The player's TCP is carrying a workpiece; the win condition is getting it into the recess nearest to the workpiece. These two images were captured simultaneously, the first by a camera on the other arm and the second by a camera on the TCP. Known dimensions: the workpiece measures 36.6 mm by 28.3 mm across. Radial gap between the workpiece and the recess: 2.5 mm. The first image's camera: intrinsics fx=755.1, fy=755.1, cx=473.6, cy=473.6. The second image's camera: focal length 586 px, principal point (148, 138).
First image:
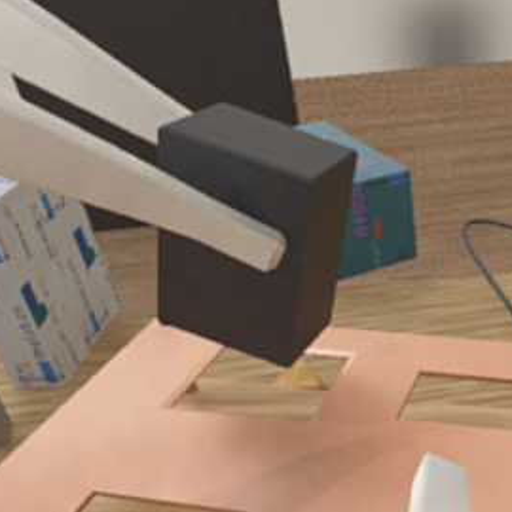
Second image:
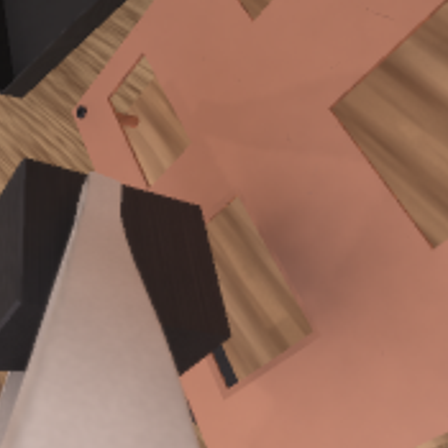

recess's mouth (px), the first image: (262, 379)
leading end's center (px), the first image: (248, 324)
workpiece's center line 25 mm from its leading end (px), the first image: (255, 239)
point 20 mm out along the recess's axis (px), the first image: (246, 317)
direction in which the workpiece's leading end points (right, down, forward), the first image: [-0.26, 0.74, 0.62]
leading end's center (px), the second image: (185, 294)
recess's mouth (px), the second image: (230, 290)
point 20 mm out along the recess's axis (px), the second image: (179, 294)
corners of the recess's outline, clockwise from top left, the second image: (166, 258), (235, 194), (311, 331), (225, 390)
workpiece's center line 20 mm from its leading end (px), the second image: (117, 281)
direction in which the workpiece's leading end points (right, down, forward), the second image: [0.85, 0.28, 0.44]
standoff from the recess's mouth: 17.7 mm
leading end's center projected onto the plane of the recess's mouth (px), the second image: (230, 291)
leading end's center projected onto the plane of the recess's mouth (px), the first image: (262, 378)
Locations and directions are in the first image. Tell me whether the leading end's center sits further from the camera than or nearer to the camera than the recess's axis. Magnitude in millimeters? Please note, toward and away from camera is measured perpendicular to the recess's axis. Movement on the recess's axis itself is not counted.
further, 0.2 mm
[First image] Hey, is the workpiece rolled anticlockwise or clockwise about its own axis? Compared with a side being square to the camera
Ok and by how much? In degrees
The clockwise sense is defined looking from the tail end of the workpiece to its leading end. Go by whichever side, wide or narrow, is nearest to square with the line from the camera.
clockwise, 24 degrees
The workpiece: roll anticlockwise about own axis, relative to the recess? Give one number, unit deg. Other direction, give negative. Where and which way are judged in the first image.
-1
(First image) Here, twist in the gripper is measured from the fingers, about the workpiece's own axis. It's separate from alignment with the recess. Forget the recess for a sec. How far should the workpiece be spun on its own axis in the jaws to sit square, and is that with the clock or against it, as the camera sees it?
21 degrees against the clock
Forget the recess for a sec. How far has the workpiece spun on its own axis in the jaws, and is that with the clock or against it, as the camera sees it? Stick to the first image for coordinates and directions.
21 degrees with the clock
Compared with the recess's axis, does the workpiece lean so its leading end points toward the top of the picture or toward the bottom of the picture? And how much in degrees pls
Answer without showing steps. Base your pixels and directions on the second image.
down, 13 degrees
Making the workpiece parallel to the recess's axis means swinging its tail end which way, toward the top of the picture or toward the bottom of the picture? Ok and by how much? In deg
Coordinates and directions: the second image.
down, 13 degrees
